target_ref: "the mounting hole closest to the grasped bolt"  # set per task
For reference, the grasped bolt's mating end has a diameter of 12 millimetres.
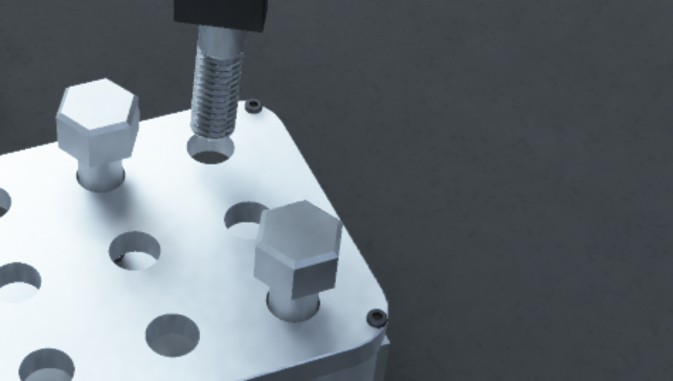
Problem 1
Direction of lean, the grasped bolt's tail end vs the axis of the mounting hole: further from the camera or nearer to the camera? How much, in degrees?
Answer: 4.4 deg further
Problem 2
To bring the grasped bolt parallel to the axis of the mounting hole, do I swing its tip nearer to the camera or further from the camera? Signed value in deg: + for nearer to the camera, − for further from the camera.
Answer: -4.4
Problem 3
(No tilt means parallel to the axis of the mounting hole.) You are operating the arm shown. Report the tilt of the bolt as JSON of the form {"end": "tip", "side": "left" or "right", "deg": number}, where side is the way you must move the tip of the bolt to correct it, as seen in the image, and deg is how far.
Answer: {"end": "tip", "side": "right", "deg": 3.3}
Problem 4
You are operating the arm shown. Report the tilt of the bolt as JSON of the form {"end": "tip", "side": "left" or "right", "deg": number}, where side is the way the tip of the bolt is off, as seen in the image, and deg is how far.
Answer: {"end": "tip", "side": "left", "deg": 3.3}
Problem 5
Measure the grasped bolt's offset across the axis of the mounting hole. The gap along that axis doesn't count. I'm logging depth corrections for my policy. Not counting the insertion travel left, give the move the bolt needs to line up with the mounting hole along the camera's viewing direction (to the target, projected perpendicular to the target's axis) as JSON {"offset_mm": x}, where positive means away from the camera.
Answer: {"offset_mm": 5.0}
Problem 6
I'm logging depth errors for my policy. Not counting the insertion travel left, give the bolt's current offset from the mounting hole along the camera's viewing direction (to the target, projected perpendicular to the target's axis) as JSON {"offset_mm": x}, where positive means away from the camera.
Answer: {"offset_mm": -5.0}
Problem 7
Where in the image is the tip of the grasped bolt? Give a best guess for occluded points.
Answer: [212, 127]
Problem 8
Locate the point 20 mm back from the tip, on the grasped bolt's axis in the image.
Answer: [219, 65]
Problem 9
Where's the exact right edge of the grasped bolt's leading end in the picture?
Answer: [234, 129]
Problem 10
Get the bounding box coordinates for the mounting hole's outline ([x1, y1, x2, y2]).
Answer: [186, 130, 234, 164]
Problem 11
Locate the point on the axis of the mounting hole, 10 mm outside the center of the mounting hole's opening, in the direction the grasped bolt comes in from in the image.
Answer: [211, 119]
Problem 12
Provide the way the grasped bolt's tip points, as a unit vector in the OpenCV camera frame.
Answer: [-0.06, 0.77, 0.64]
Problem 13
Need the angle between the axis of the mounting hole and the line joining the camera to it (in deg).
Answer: 45.2
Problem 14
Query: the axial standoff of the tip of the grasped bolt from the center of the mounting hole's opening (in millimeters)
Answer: 12.2
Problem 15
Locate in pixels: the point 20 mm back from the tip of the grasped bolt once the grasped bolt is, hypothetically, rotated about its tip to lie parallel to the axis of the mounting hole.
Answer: [214, 69]
